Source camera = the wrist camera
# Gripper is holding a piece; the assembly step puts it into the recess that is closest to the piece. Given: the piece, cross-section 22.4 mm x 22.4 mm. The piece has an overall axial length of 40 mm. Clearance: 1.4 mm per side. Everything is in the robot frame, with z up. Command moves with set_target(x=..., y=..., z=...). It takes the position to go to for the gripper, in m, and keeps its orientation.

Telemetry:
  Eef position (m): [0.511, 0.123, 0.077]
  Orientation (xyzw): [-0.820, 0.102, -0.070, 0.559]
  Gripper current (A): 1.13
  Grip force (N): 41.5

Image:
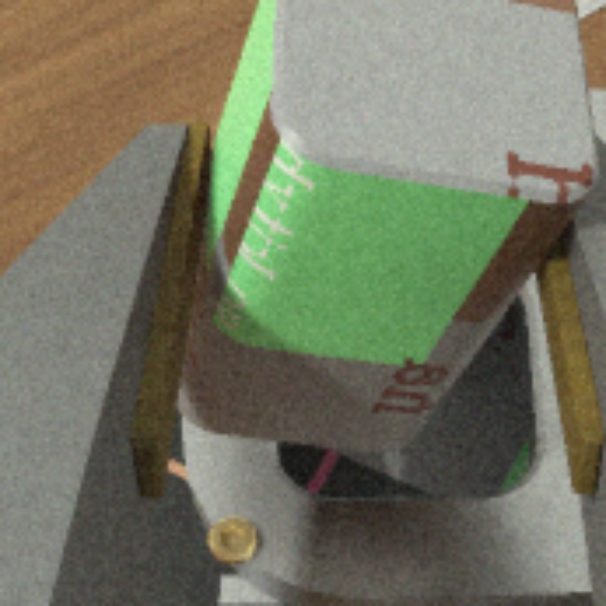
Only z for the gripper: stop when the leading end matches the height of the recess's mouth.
set_target(x=0.511, y=0.123, z=0.065)
